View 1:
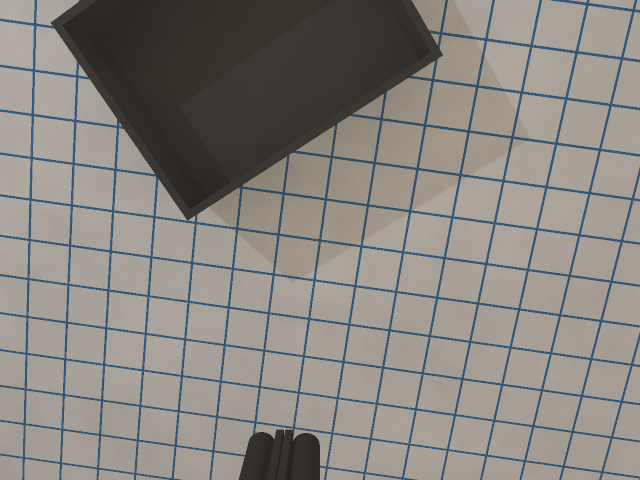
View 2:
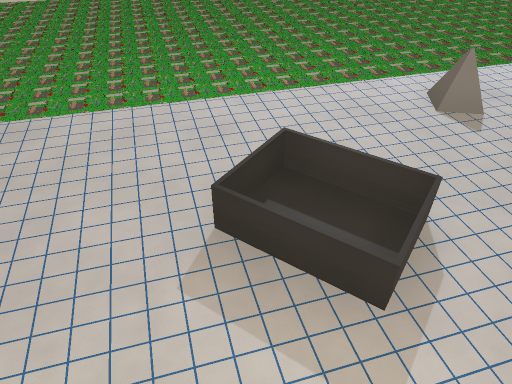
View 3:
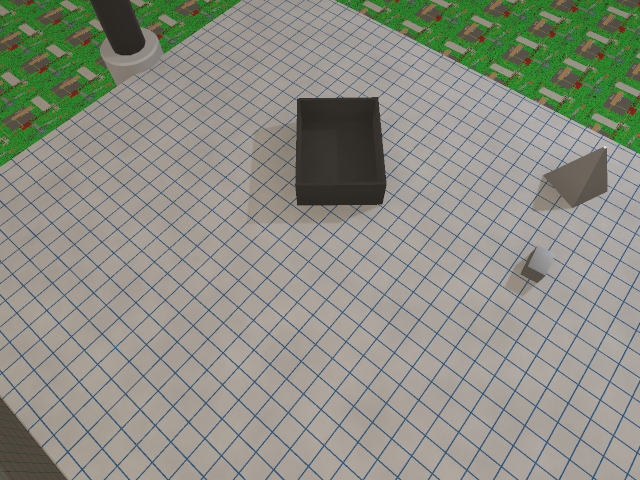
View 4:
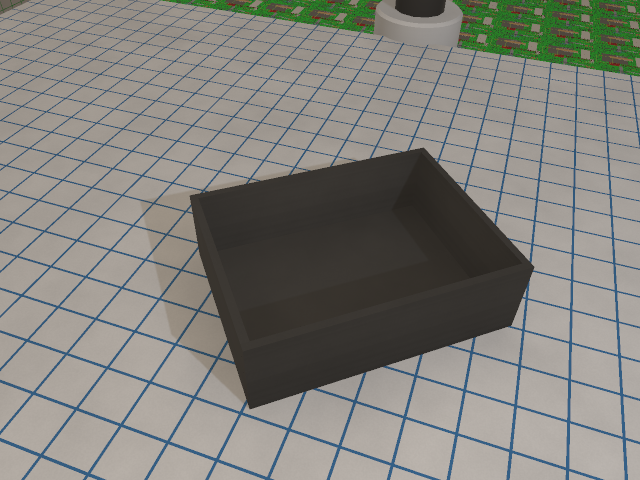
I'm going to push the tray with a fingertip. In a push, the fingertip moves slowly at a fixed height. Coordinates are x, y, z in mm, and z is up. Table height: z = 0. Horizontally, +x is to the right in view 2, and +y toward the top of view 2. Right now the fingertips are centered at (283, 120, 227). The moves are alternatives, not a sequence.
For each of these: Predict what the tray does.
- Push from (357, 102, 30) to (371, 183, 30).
It slides, and turns counterclockwise by about 20° (seen from above).
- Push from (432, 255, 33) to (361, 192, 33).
It slides along with almost no turn.
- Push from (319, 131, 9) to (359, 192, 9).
It slides along with almost no turn.
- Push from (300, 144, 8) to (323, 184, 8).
It slides, and turns clockwise by about 20° (seen from above).
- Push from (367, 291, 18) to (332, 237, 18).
It slides, and turns counterclockwise by about 20° (seen from above).
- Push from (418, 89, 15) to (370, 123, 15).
It slides, and turns clockwise by about 10° (seen from above).
